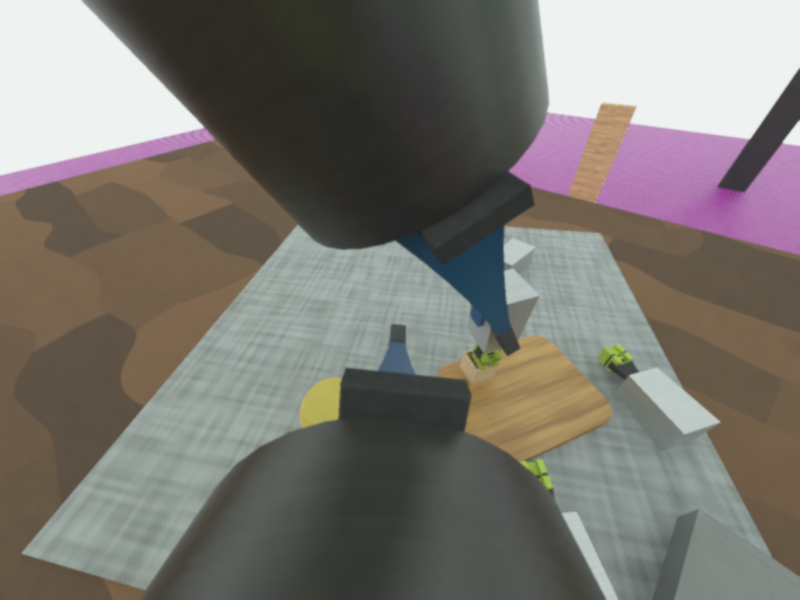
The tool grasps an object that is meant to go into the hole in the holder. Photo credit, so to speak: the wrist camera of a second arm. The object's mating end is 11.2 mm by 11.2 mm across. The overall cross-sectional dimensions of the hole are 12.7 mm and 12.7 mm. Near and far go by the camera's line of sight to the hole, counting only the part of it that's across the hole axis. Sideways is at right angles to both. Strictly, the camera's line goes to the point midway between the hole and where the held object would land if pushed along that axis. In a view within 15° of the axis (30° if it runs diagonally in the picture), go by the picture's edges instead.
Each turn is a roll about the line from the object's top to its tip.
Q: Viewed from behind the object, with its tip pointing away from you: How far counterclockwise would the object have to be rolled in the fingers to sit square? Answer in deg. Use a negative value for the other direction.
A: 0
